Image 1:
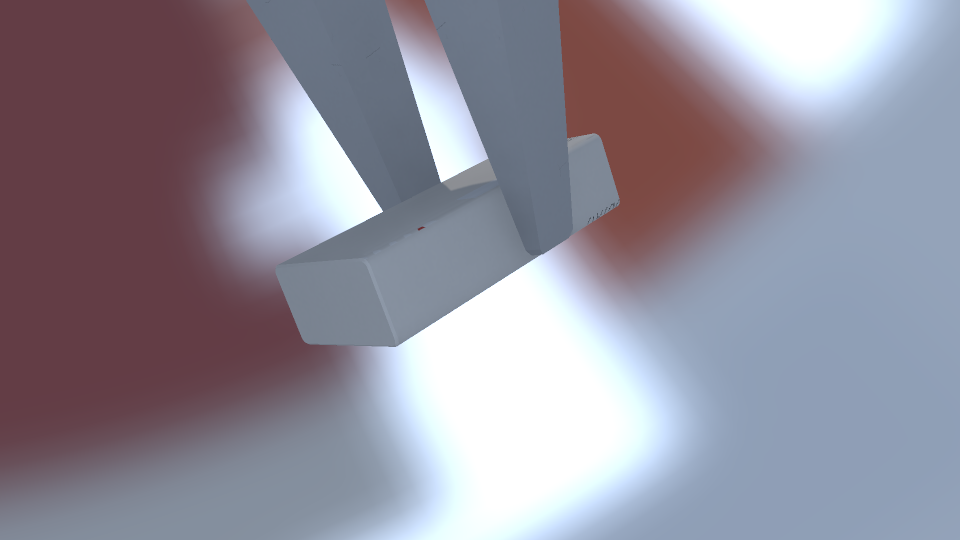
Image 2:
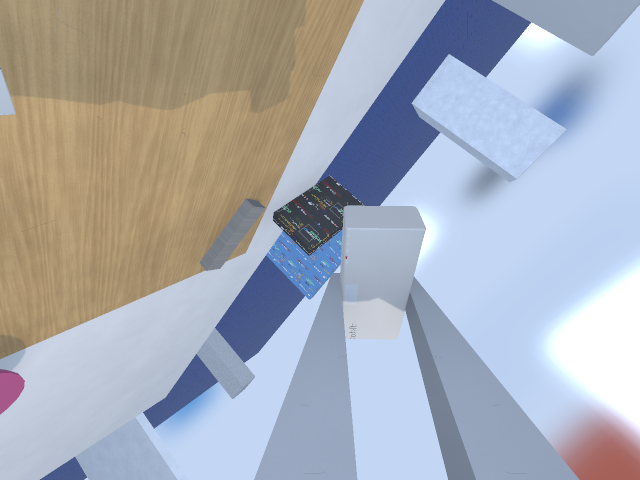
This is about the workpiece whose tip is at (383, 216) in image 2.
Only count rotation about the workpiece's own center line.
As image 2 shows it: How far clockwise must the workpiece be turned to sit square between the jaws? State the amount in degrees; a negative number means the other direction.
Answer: -1
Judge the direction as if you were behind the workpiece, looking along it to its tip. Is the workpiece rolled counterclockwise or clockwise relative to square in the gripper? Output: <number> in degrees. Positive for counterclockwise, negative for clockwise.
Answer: 1
